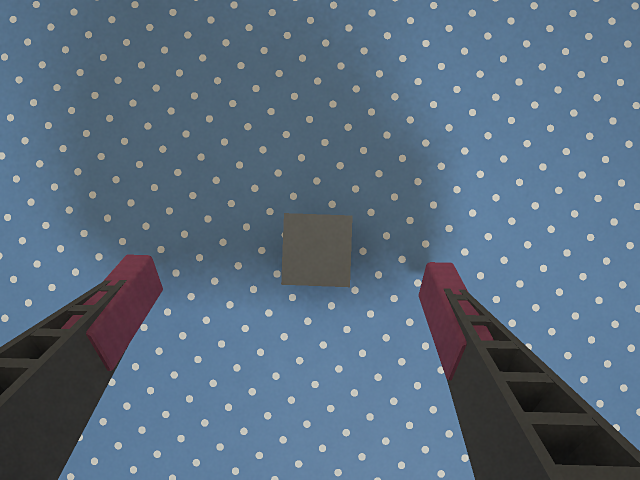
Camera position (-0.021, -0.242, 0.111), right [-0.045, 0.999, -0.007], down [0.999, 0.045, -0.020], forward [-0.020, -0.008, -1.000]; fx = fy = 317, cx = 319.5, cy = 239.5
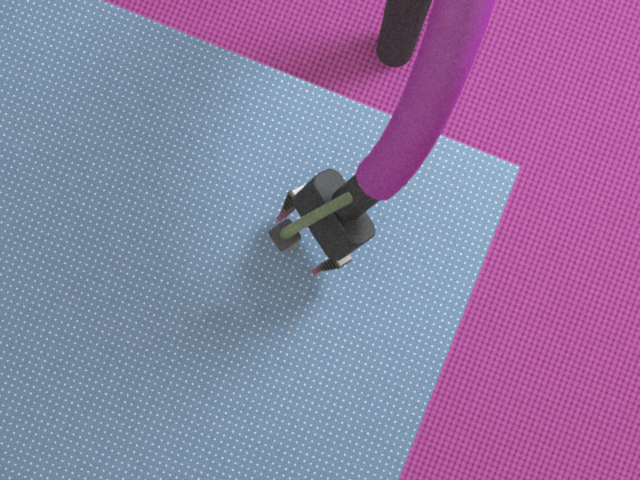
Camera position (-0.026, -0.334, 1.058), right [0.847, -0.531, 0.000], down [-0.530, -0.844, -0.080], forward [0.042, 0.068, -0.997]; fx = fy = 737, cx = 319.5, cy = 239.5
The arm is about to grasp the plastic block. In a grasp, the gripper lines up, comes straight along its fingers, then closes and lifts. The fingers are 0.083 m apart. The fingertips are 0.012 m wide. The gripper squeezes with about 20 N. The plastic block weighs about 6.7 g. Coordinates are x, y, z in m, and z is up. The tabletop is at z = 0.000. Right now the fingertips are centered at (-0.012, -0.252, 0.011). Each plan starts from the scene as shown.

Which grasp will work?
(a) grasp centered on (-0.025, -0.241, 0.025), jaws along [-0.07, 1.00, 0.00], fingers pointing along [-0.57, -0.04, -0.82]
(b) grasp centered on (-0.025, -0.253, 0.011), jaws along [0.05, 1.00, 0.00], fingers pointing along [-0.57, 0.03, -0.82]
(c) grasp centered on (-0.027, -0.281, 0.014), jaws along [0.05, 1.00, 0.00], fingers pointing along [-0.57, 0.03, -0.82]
(b)

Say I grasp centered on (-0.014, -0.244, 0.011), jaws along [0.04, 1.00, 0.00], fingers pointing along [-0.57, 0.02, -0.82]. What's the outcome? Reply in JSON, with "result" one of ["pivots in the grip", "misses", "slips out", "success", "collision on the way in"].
{"result": "success"}

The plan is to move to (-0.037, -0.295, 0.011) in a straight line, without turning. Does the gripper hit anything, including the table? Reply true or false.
true
